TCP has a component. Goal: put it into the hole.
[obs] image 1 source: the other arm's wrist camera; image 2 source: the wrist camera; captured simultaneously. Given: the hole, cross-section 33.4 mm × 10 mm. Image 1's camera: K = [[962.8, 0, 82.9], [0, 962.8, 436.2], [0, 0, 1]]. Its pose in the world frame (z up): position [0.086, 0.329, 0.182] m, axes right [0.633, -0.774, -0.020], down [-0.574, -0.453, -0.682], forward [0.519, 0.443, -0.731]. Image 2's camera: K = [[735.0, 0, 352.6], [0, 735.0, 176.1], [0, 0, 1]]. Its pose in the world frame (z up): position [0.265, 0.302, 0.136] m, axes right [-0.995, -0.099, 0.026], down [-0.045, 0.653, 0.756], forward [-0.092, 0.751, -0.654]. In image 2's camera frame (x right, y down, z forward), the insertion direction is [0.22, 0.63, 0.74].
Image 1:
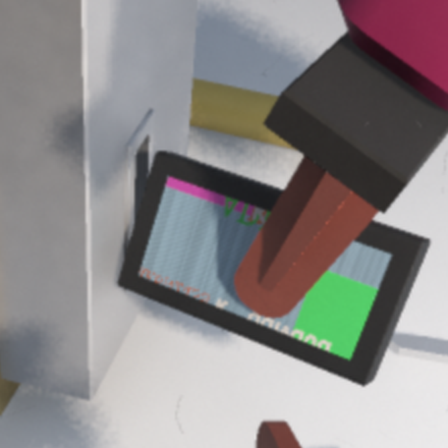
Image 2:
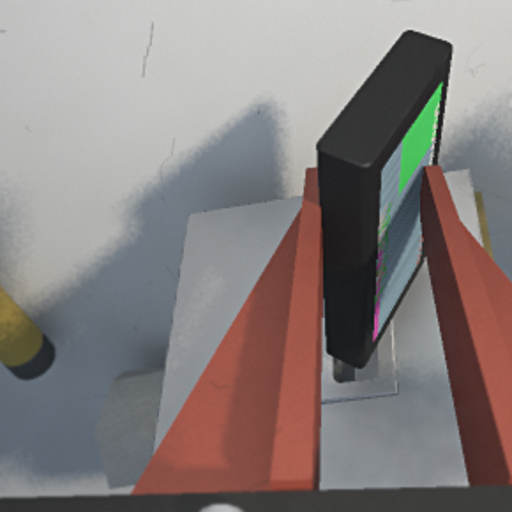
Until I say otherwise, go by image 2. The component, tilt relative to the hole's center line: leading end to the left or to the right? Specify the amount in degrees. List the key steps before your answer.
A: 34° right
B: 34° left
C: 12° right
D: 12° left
Leading end at (377, 303)
50 mm back along its center line: (386, 147)
If it were straight, that would be at (322, 156)
The difference has a component of 62.0 px to the right
At about 5.78 px/mm, that's 62.0 / 5.78 = 10.7 mm
Its rear end leans asin(10.7 / 50) = 12° that way, so its leading end points to the left
Final answer: D

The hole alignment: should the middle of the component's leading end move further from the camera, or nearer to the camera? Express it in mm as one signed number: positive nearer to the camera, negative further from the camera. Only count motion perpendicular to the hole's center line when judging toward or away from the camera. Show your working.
Image 2: leading end at (377, 303), hole at (353, 312)
Image 1: leading end at (143, 219), hole at (140, 204)
Let g be the gap along the axis, d the offset away from image 2's camera, and s the offset to the right in image 2
s ≈ 5.7 mm
In image 2 it looks -0.3 mm out along the axis: 0.53 g + 0.84 d - 0.03 s = -0.3
In image 1 it looks 1.4 mm out along the axis: 0.97 g + 0.2 d - 0.16 s = 1.4
Solving: g = 2.8 mm, d = -1.9 mm
Final answer: -1.9

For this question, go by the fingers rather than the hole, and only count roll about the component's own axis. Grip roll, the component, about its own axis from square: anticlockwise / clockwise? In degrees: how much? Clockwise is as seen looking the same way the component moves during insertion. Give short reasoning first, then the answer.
Across its leading end, its midline runs from (359, 294) to (396, 311)
Square in the fingers, that would run from (356, 303) to (398, 302)
So it's rolled about 29° clockwise
Final answer: Clockwise, 29°

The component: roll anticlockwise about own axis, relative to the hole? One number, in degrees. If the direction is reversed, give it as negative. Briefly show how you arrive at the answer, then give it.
Across its leading end, its midline runs from (359, 294) to (396, 311)
Matched to the hole, that would run from (356, 303) to (398, 302)
So it's rolled about 29° clockwise
Final answer: -29
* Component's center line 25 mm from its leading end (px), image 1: (237, 254)
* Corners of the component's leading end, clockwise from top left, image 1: (155, 149), (172, 151), (132, 283), (115, 286)
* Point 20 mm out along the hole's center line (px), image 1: (221, 220)
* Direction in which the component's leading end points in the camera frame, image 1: [-0.83, -0.41, 0.38]
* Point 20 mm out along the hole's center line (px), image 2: (333, 264)
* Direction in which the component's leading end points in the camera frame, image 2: [0.00, 0.66, 0.75]
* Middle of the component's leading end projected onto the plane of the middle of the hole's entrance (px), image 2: (380, 309)
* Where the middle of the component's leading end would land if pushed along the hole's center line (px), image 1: (132, 217)
